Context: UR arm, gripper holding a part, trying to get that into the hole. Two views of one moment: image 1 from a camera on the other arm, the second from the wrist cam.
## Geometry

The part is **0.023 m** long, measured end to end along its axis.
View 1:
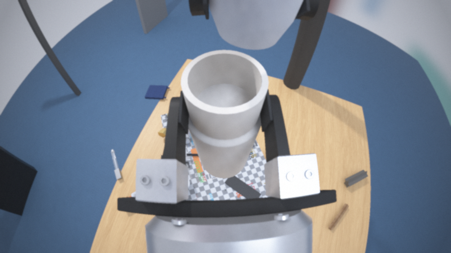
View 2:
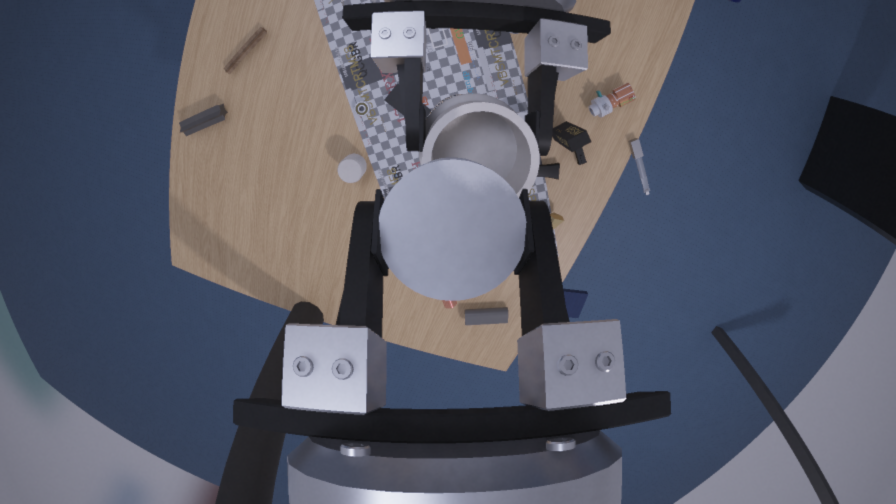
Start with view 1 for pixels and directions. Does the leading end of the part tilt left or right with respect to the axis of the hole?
left

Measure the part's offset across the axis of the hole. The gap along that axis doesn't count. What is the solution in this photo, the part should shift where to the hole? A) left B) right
A

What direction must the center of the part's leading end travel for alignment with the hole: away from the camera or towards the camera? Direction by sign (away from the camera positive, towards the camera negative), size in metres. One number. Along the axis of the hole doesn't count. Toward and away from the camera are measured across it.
-0.011

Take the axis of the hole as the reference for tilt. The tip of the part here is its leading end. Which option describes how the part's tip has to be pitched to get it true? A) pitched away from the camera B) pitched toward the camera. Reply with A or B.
B

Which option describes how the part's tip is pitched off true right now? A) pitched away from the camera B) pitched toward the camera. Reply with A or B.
A
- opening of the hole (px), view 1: (224, 76)
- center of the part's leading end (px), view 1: (248, 30)
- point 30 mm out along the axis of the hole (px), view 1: (225, 13)
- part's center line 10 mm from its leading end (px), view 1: (252, 9)
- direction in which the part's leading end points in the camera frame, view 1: [-0.04, 0.42, 0.90]
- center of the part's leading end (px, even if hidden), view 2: (451, 207)
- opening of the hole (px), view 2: (481, 161)
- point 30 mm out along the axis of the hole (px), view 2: (495, 184)
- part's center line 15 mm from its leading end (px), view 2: (452, 224)
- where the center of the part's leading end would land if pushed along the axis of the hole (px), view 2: (450, 191)
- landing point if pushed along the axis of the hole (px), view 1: (244, 61)

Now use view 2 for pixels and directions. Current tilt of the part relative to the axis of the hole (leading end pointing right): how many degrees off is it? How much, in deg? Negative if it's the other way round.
1.4

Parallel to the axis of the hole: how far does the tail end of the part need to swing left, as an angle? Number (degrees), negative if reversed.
-1.4
